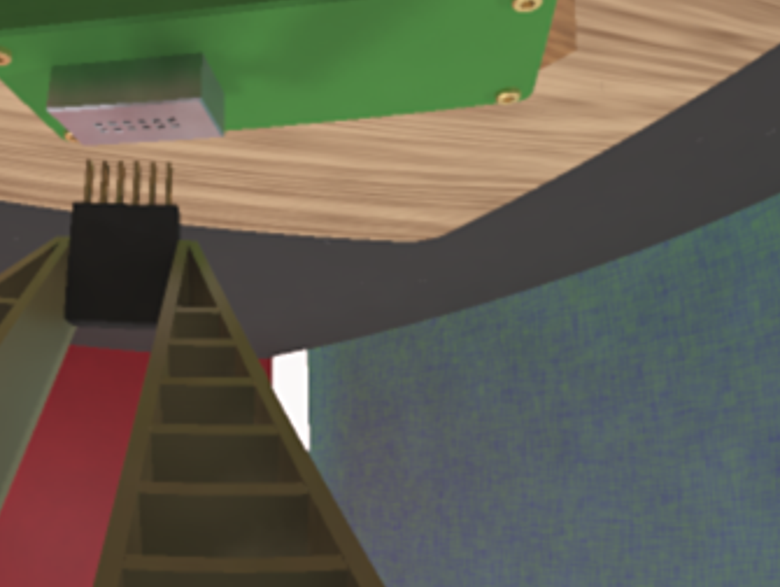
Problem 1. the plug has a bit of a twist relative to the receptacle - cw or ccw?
cw
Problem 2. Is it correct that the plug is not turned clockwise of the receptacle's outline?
No
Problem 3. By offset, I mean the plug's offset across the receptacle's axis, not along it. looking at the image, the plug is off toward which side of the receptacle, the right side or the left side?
the left side
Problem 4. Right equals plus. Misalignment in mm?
-0.7 mm
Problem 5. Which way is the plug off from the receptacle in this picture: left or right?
left
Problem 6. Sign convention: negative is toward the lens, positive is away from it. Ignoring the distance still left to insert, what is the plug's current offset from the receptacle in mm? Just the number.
-3.2
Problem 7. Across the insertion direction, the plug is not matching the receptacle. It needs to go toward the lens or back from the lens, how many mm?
Back from the lens, 3.2 mm.
